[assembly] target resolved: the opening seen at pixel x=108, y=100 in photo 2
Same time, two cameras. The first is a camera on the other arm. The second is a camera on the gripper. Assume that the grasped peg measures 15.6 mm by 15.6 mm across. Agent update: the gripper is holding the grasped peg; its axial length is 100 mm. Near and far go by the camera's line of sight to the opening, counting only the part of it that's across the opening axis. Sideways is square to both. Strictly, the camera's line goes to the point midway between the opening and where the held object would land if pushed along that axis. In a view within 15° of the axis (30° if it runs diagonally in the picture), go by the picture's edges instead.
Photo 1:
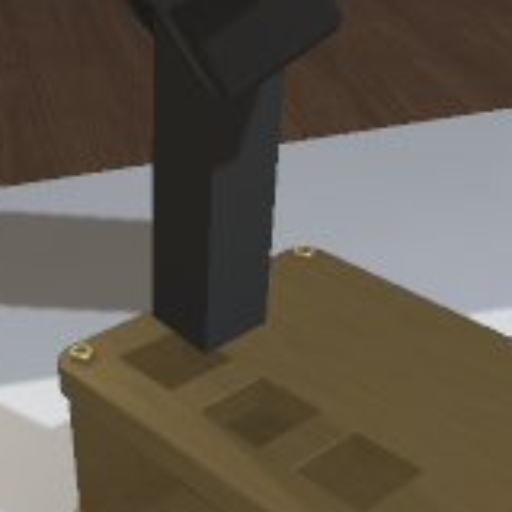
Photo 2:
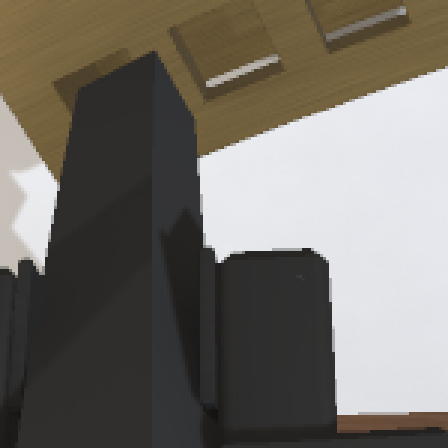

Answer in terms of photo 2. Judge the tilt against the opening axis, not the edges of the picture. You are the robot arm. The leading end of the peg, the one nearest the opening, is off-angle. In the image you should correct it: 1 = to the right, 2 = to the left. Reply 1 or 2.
1

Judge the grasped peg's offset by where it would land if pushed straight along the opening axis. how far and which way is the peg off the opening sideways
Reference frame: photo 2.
5.3 mm right

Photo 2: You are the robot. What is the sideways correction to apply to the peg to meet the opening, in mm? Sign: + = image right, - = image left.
-5.3 mm

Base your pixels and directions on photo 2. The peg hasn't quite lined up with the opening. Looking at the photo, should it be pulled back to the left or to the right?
It should be pulled back to the left.

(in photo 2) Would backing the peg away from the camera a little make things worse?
No

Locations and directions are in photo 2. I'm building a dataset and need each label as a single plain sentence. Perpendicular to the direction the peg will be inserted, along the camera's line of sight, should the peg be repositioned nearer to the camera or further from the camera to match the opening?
It should be repositioned further from the camera.

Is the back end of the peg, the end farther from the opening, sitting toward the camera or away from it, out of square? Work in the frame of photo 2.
Toward the camera

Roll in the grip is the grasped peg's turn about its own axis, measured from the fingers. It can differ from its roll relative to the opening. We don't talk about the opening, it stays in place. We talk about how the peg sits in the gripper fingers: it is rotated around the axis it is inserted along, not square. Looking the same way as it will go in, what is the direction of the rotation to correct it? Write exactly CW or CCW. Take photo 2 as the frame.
CW

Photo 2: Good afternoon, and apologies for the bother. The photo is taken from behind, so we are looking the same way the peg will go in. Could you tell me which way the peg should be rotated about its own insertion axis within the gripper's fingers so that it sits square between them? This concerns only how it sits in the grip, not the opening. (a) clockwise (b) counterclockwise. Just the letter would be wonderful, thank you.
a

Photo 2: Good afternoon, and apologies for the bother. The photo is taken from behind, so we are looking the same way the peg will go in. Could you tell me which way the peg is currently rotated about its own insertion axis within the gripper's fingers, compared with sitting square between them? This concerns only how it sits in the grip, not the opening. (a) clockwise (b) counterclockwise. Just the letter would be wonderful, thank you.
b
